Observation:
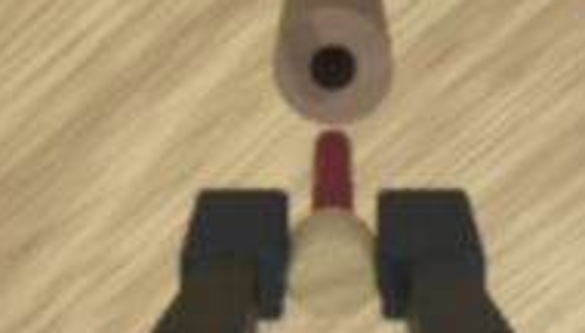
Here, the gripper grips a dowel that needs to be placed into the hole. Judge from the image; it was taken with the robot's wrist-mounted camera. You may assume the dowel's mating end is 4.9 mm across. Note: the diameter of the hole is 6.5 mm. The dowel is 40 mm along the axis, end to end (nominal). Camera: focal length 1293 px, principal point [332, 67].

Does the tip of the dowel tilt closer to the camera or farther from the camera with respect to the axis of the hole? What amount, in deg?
Closer, 0.4°

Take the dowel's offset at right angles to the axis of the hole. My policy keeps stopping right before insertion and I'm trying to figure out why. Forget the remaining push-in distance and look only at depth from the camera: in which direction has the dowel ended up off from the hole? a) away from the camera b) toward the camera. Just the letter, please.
a

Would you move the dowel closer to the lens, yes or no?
Yes

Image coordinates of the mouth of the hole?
[333, 67]

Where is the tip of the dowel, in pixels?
[332, 147]

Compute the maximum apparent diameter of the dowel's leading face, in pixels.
38 px

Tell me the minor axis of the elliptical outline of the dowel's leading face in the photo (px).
36 px

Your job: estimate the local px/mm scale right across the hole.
7.5

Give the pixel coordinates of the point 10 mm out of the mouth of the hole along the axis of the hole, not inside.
[333, 88]

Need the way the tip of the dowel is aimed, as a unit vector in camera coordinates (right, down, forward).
[0.00, -0.27, 0.96]

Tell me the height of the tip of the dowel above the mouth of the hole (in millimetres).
7.8 mm

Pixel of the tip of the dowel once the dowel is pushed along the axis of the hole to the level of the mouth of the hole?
[332, 128]

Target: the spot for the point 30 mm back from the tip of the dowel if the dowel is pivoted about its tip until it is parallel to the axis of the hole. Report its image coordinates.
[332, 238]
